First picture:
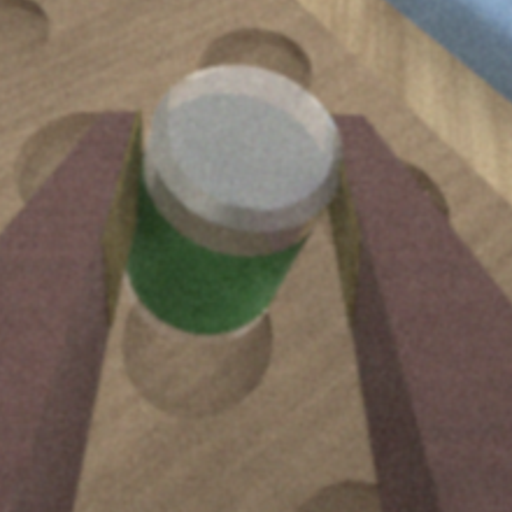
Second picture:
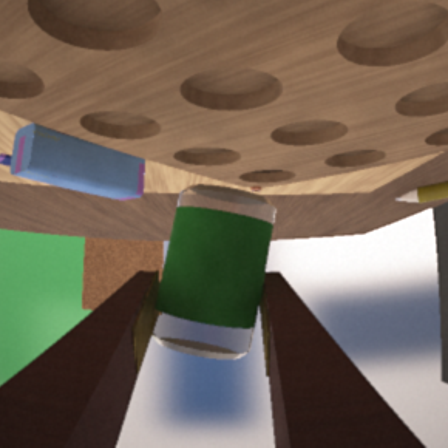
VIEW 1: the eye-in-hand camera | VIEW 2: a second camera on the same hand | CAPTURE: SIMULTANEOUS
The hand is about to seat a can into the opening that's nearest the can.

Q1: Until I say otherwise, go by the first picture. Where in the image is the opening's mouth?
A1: (197, 337)

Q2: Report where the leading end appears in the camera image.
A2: (198, 273)

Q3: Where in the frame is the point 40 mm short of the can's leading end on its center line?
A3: (247, 146)

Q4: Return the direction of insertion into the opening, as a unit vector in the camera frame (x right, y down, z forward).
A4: [-0.04, 0.65, 0.76]

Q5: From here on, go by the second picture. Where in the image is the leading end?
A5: (229, 195)

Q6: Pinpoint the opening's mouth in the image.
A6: (231, 91)

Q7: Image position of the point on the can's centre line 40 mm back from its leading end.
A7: (200, 337)

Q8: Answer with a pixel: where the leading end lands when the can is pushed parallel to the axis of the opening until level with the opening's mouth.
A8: (227, 90)

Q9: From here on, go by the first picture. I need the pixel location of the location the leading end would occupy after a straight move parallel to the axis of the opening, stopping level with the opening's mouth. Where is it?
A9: (202, 341)

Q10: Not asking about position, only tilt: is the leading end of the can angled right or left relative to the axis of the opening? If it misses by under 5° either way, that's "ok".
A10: left

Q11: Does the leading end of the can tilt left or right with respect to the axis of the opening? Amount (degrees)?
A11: left, 11°

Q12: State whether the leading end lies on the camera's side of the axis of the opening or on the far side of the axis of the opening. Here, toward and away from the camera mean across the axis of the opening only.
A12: camera's side

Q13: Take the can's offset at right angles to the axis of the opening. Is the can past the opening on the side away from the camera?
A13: No

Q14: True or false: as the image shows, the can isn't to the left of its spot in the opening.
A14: True

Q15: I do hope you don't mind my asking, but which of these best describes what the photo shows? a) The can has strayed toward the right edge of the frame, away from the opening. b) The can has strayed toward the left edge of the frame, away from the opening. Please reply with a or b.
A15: a
